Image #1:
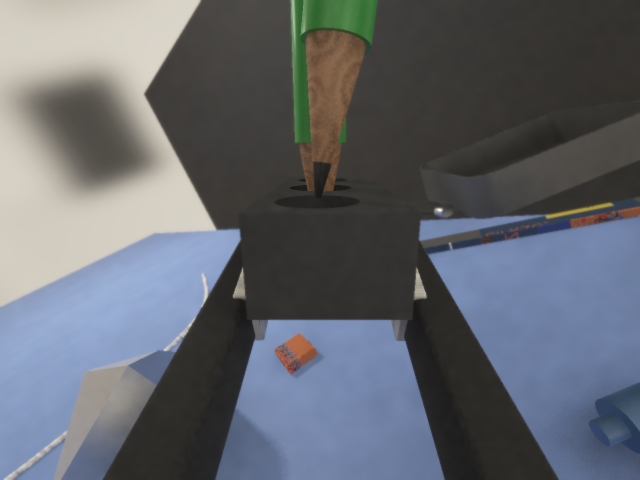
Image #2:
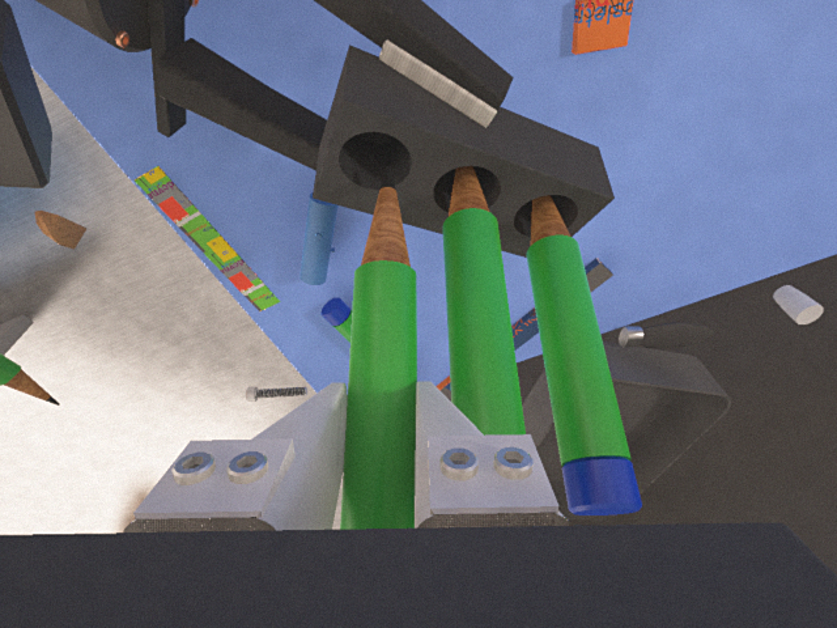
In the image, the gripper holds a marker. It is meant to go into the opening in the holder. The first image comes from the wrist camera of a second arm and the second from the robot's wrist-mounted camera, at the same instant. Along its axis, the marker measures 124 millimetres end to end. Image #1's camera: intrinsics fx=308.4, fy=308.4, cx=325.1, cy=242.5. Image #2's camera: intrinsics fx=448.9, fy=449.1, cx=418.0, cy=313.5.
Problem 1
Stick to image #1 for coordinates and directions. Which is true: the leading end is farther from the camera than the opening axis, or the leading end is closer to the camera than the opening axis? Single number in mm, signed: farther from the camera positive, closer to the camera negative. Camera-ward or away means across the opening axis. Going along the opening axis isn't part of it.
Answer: +4.5
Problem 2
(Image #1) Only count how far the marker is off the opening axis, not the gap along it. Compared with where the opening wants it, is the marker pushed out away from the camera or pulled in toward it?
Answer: Pushed out
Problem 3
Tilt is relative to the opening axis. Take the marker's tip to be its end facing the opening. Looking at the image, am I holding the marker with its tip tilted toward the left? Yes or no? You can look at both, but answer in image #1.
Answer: Yes
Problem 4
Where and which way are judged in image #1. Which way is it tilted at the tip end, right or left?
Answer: left
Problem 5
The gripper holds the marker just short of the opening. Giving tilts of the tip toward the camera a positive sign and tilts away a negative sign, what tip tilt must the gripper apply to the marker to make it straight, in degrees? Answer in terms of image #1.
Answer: -2.3°
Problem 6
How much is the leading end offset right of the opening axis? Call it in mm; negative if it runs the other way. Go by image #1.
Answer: +0.2
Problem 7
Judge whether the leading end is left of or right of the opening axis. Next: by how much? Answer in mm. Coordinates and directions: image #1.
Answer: 0.2 mm right
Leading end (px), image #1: (318, 197)
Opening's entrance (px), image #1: (317, 201)
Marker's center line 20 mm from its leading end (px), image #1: (326, 123)
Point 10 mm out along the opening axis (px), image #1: (316, 163)
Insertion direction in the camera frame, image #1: [0.00, 0.96, 0.28]
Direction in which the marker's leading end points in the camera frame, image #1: [-0.12, 0.96, 0.24]
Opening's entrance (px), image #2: (375, 162)
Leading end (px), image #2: (388, 167)
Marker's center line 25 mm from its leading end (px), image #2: (386, 233)
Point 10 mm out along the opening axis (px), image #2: (374, 185)
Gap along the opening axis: 0.3 mm
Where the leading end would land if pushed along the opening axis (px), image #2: (388, 167)
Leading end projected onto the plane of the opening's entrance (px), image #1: (318, 198)
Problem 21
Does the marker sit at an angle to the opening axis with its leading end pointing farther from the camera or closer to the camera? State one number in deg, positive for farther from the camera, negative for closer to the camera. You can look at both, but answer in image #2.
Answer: -7.6
